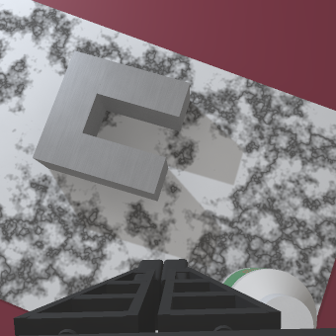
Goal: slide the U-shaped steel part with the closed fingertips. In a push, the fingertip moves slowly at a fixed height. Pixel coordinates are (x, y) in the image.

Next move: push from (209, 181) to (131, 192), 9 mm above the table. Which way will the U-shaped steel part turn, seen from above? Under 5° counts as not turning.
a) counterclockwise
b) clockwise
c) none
b

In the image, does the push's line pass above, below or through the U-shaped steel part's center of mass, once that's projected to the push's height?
Below it

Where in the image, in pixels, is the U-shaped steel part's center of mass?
(111, 125)

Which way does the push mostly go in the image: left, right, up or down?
left
